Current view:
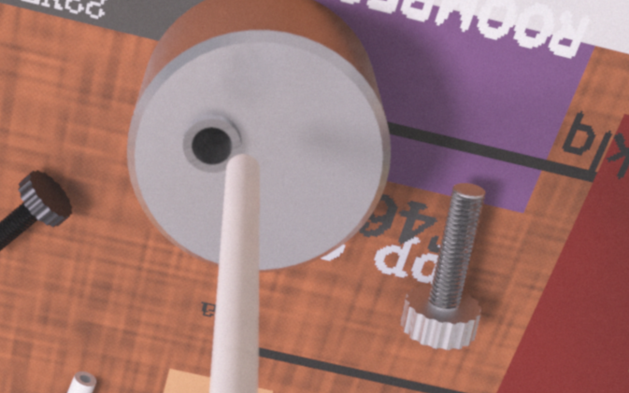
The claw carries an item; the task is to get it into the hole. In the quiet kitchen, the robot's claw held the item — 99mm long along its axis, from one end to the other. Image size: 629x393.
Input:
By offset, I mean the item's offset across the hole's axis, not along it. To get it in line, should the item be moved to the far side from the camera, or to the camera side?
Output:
To the far side from the camera, 5.1 mm.

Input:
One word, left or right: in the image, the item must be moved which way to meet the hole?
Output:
left

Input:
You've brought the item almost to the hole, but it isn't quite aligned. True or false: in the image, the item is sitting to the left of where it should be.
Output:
False
